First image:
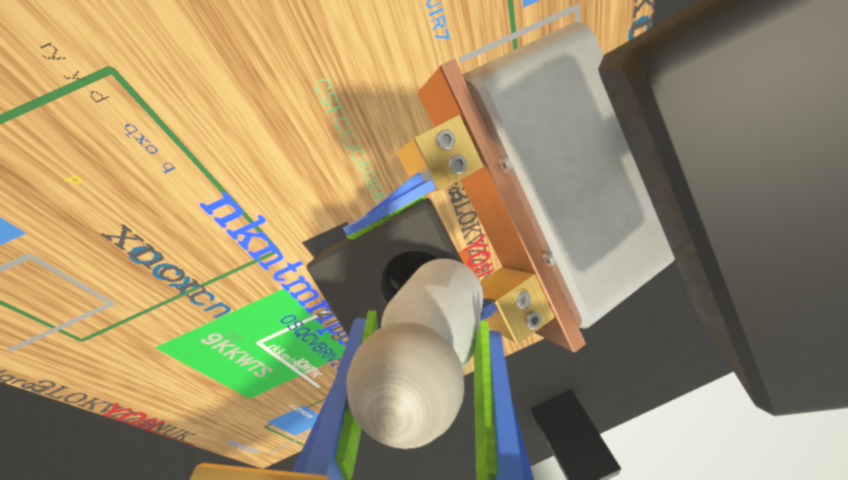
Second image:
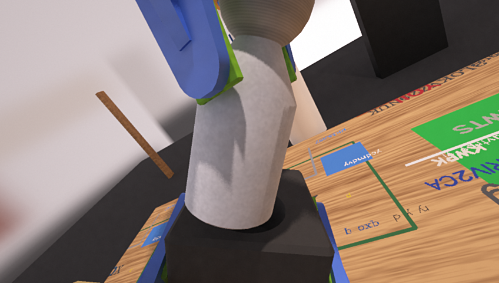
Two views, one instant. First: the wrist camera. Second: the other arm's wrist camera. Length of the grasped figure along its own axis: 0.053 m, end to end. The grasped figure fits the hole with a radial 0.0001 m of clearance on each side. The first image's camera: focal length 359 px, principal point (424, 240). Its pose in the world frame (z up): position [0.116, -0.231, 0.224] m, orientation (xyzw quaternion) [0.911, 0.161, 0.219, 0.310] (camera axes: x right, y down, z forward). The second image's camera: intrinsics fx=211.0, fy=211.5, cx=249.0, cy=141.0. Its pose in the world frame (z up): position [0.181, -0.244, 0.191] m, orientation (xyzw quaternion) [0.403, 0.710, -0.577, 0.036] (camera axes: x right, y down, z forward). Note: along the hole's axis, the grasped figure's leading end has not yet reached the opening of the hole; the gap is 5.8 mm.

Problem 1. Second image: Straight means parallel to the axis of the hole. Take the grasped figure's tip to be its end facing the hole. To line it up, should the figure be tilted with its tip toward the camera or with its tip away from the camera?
Tilt it 6° with its tip away from the camera.
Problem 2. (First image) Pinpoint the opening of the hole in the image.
(415, 284)
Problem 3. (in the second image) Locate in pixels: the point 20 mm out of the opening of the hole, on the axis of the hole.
(252, 137)
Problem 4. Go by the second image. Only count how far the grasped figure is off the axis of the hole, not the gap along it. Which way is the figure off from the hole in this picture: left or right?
left
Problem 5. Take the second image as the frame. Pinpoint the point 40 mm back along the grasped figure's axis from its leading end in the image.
(262, 19)
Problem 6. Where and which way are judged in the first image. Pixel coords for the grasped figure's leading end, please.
(445, 294)
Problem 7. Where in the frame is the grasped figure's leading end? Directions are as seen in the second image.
(229, 203)
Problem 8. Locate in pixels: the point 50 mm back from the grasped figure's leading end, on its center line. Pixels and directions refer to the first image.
(394, 406)
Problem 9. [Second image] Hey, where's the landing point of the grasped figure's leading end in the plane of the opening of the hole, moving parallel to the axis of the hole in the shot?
(228, 223)
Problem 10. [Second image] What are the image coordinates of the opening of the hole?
(248, 206)
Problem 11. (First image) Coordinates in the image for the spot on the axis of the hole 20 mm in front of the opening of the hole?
(409, 314)
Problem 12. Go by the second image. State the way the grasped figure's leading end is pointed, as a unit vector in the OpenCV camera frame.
[-0.18, 0.96, 0.21]
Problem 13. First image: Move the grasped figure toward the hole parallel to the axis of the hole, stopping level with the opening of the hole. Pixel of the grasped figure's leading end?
(445, 287)
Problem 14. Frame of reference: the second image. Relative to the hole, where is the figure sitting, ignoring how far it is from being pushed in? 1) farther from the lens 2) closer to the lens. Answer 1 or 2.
2
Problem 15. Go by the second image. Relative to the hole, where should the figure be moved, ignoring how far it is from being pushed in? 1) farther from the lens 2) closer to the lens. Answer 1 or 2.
1
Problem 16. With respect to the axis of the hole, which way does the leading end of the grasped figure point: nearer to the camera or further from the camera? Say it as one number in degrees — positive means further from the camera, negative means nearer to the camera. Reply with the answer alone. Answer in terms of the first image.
3
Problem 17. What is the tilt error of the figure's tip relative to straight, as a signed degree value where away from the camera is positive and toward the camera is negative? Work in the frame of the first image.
+3°
